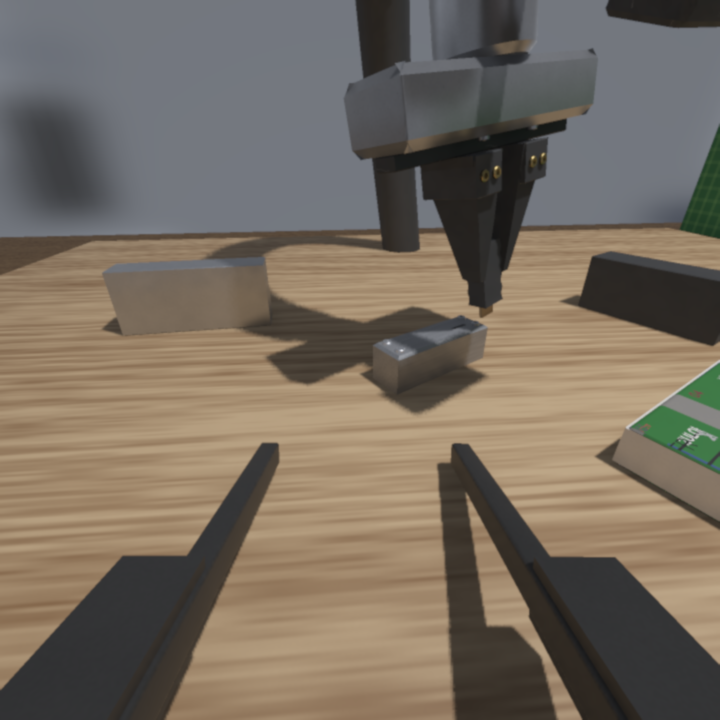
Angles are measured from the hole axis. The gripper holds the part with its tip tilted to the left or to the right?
The tip is tilted to the right.
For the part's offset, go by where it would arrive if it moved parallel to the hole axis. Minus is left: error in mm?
14.3 mm
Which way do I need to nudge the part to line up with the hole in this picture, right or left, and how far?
Left, 14.3 mm
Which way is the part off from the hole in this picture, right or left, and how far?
Right, 14.3 mm
